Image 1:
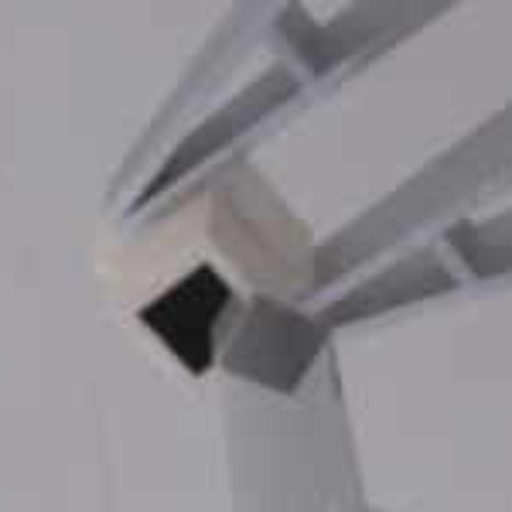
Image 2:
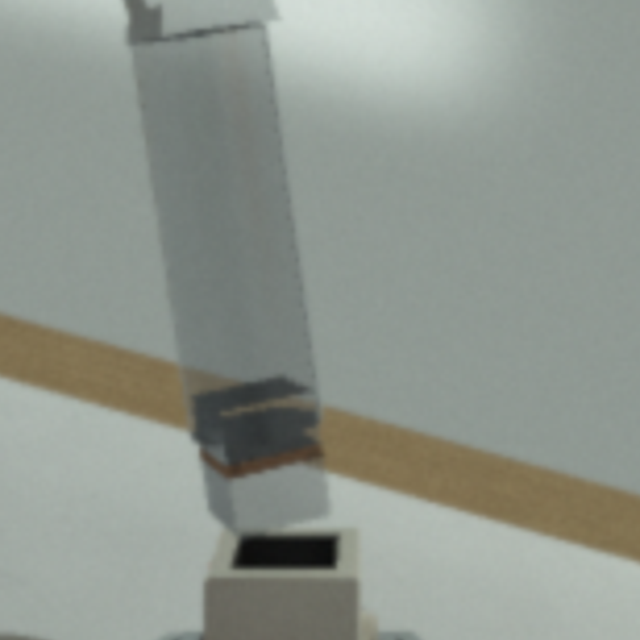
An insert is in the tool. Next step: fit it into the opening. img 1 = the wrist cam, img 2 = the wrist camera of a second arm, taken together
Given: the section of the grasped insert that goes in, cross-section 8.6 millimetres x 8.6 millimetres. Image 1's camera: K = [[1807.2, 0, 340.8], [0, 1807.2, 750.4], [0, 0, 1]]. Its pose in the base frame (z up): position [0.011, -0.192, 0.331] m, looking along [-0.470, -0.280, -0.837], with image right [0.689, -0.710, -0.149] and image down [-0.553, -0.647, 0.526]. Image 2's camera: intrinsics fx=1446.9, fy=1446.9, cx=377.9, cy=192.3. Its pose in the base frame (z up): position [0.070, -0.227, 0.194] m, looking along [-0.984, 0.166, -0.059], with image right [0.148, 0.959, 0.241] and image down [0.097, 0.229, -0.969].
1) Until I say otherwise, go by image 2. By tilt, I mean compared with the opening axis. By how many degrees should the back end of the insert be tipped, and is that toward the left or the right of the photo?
8°, toward the right.
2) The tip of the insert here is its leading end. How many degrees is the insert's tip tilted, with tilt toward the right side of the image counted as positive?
8°
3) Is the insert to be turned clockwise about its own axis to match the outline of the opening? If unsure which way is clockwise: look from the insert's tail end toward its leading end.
yes
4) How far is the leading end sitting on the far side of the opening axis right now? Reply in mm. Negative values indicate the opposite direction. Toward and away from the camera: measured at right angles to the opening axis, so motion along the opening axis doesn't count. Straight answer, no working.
-8.2
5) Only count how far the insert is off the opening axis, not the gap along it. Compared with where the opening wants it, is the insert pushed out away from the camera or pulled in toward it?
Pulled in
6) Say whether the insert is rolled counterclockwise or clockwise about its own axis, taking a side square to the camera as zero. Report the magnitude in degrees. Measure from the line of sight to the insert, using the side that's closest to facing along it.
16° counterclockwise
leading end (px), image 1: (267, 310)
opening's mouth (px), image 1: (201, 320)
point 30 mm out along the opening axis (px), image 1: (192, 480)
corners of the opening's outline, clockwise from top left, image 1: (134, 314), (206, 259), (267, 327), (196, 378)
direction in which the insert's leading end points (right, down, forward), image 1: [-0.11, -0.74, 0.67]
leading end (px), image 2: (269, 515)
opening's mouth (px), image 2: (286, 551)
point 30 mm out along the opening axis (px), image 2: (283, 236)
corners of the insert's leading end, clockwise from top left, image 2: (212, 515), (297, 494), (328, 515), (239, 539)
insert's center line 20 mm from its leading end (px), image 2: (236, 294)
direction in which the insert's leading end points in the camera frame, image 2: [0.13, 0.99, 0.10]
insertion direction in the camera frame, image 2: [0.00, 1.00, 0.10]
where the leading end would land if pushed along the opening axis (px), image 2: (270, 583)
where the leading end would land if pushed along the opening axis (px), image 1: (267, 281)
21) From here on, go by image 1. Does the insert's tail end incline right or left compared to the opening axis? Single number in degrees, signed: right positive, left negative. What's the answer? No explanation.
5
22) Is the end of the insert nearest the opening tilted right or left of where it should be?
left
